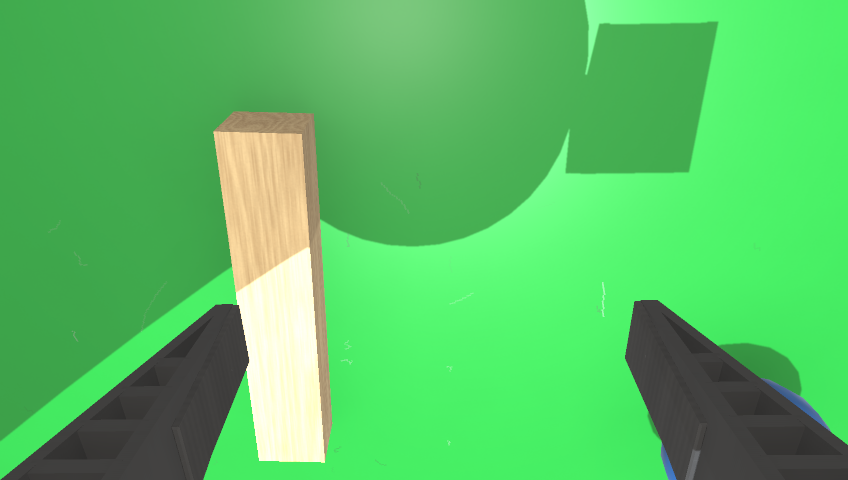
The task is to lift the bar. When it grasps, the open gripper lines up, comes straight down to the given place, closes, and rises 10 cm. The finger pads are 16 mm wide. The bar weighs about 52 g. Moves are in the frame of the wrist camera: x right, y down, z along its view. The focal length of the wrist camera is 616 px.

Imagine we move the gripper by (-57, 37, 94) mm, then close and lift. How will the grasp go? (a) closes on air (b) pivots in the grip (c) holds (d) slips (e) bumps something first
a

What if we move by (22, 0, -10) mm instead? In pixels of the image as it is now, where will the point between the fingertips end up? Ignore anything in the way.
(542, 336)

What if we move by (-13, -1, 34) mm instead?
(387, 309)

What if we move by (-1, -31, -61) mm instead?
(436, 163)

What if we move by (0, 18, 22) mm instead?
(434, 386)

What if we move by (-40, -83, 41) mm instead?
(299, 30)

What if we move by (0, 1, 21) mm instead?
(434, 325)

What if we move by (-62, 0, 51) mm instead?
(235, 307)

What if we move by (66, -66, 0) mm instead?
(723, 41)
